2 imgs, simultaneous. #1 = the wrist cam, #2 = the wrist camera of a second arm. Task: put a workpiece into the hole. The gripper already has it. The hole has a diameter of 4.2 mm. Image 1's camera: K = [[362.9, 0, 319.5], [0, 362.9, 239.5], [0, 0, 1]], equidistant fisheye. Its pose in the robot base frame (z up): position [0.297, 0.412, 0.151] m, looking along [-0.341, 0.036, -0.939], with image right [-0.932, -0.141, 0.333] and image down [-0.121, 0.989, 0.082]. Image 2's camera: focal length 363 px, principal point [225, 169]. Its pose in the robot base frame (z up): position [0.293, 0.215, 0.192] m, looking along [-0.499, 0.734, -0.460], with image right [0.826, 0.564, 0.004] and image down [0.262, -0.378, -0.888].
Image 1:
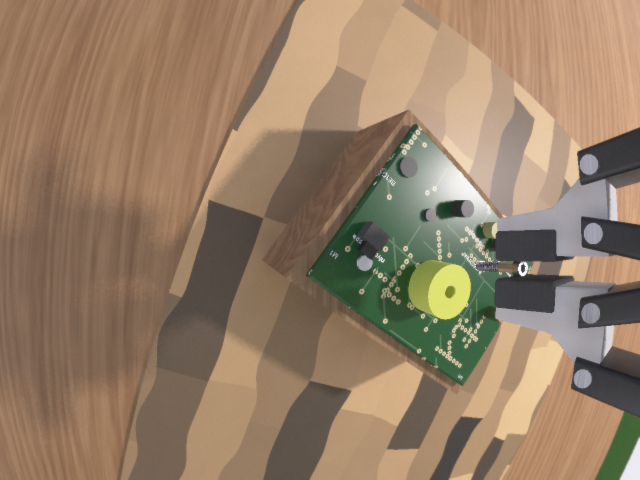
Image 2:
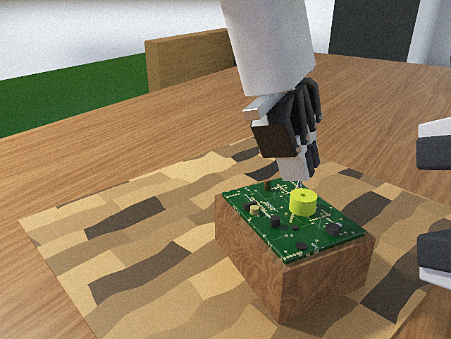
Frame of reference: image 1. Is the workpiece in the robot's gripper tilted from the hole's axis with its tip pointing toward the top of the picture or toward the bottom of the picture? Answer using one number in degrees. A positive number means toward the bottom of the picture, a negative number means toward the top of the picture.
5
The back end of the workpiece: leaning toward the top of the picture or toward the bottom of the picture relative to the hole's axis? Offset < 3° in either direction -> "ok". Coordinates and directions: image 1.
Up
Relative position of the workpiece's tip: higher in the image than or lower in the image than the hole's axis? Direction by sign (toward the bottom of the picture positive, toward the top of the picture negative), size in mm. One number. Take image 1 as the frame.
-10
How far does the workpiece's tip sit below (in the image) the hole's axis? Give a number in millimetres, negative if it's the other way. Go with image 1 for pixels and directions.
-10
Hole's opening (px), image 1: [450, 292]
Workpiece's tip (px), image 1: [479, 265]
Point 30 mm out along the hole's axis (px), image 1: [517, 313]
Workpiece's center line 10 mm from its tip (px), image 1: [503, 267]
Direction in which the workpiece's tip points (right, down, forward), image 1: [-0.34, 0.02, 0.94]
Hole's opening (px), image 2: [303, 195]
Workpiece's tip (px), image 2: [299, 186]
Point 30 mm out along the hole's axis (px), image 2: [308, 156]
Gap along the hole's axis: 12 mm
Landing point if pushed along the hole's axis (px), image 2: [298, 201]
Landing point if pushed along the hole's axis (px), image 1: [454, 260]
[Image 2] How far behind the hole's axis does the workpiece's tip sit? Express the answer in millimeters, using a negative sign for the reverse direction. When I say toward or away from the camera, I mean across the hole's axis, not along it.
-10
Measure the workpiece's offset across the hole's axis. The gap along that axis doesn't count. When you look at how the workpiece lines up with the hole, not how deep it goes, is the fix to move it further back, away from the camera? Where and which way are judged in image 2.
Yes
